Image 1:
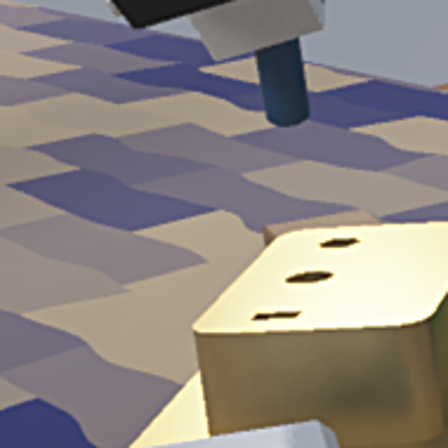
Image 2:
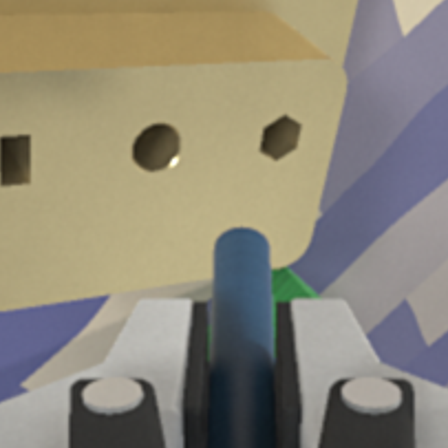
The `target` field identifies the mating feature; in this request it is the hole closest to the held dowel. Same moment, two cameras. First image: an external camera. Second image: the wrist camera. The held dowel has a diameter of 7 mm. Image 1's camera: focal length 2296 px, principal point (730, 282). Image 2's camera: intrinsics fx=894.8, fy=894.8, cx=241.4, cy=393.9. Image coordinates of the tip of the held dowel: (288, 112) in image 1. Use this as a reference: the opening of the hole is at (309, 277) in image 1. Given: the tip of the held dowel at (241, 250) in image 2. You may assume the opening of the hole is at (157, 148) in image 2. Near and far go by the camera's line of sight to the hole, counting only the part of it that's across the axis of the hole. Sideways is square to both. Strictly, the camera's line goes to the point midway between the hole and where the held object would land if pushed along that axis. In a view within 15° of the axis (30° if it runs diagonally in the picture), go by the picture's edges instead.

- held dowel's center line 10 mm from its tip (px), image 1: (279, 61)
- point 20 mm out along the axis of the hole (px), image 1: (293, 154)
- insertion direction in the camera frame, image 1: [0.07, 0.96, 0.28]
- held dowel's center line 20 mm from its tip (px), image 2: (241, 365)
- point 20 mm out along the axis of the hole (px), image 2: (218, 222)
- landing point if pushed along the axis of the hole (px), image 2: (157, 148)
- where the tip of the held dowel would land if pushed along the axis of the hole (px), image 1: (309, 277)

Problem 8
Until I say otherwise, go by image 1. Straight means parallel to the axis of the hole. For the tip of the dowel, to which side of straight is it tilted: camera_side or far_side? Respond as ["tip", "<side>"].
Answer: ["tip", "far_side"]

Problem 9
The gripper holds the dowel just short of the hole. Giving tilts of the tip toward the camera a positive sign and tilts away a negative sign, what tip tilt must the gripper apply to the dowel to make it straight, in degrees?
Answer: +27°

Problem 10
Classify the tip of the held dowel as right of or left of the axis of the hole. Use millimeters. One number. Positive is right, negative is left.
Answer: 0.0

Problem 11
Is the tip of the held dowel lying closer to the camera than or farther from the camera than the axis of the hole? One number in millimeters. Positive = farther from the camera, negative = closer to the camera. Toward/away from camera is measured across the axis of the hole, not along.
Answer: 0.0

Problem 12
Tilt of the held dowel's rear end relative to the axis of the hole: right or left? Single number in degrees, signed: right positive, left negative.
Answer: -2
